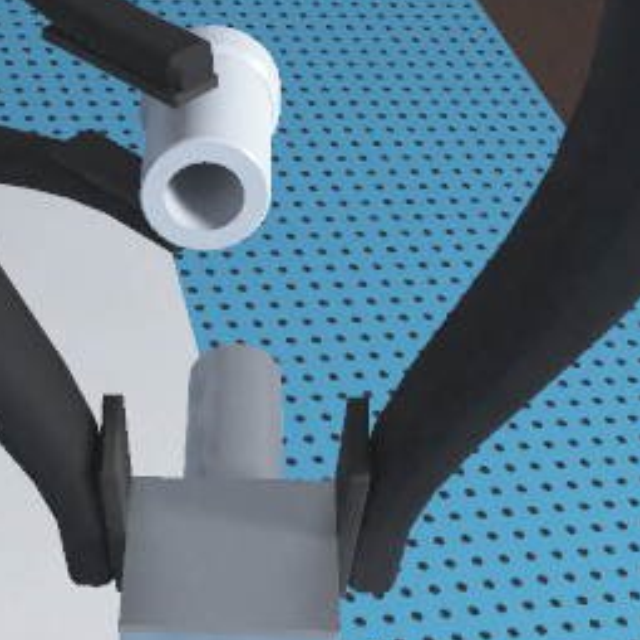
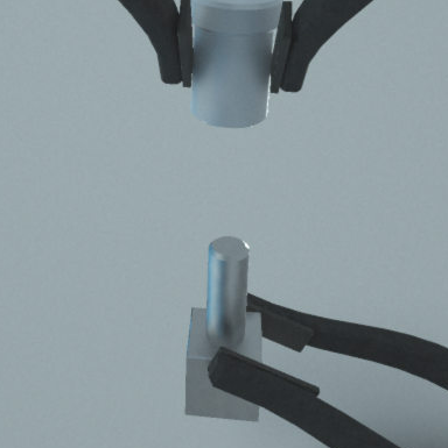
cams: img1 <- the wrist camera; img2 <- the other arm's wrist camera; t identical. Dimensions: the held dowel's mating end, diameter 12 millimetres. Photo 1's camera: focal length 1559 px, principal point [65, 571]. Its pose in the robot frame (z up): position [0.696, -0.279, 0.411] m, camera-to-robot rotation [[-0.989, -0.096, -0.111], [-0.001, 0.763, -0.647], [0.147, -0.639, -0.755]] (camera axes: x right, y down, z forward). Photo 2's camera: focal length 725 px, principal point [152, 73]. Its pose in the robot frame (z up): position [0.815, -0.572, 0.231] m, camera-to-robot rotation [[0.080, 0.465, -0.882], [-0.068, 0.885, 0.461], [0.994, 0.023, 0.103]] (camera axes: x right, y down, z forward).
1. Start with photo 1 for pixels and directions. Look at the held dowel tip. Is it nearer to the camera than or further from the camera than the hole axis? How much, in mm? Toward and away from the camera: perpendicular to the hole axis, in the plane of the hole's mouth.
2.7 mm nearer
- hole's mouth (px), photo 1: [204, 197]
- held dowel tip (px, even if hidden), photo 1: [235, 375]
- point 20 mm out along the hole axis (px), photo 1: [200, 275]
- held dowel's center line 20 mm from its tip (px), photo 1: [232, 476]
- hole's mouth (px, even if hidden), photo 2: [228, 112]
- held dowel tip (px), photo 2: [229, 245]
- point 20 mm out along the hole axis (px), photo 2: [224, 178]
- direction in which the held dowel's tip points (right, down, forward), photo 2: [0.00, -0.93, -0.37]
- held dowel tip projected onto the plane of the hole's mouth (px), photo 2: [239, 104]
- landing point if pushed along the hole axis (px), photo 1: [240, 182]
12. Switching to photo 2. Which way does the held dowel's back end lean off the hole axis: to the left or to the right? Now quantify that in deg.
1° right
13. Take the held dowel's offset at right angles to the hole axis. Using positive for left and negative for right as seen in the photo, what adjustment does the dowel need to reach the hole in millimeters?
+2.6 mm
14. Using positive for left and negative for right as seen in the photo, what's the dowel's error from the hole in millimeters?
-2.6 mm
